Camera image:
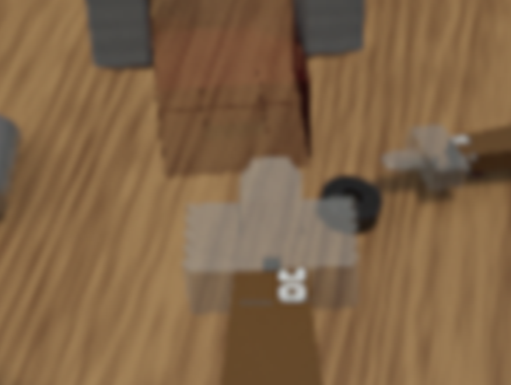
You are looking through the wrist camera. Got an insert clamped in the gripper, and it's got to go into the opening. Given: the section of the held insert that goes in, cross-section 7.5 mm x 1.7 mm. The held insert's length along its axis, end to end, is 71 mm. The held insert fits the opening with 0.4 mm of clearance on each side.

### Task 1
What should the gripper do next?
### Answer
Swing the insert's rear end 6° right, pivoting on its tip. Turn it 3° clockwise, as seen from its rear end. Shift the insert 4 mm left and 4 mm away from the camera. Then push it straight in.
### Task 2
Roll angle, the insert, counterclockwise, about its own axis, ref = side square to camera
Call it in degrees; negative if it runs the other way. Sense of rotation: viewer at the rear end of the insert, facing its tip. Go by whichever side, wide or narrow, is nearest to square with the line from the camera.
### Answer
3
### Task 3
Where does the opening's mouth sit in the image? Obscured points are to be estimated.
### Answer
(235, 130)
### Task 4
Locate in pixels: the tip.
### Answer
(271, 161)
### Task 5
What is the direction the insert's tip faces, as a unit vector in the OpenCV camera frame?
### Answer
[-0.01, -0.79, 0.61]
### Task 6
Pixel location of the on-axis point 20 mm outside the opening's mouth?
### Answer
(250, 235)
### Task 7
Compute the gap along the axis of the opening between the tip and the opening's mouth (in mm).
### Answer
12
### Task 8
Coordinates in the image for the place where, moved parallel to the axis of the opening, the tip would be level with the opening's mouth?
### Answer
(261, 100)
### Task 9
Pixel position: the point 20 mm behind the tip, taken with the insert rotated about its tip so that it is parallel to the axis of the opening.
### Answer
(289, 276)
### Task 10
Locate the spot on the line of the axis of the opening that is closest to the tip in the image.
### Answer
(244, 190)
